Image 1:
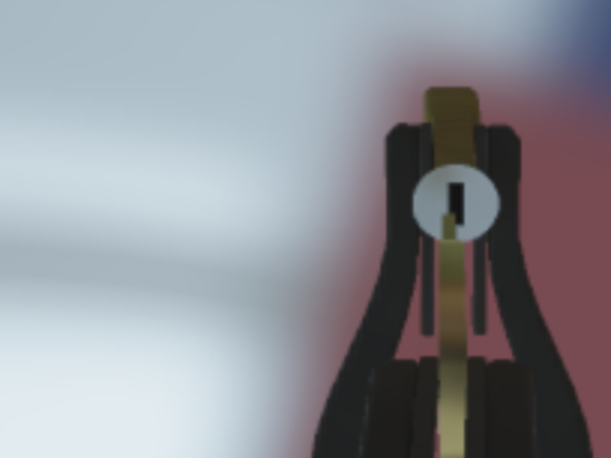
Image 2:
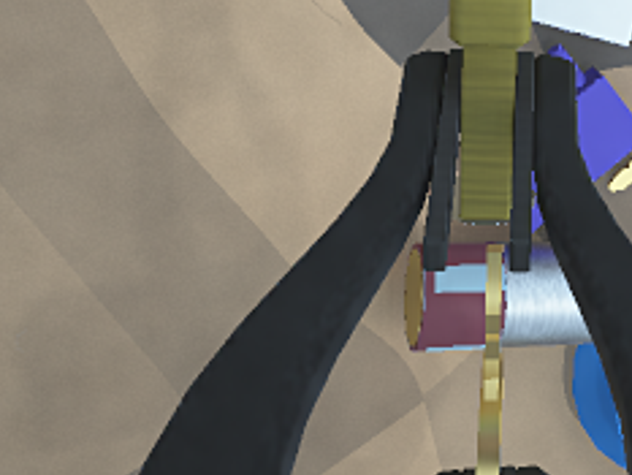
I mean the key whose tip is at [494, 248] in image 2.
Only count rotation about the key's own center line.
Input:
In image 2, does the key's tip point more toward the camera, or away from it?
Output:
Toward
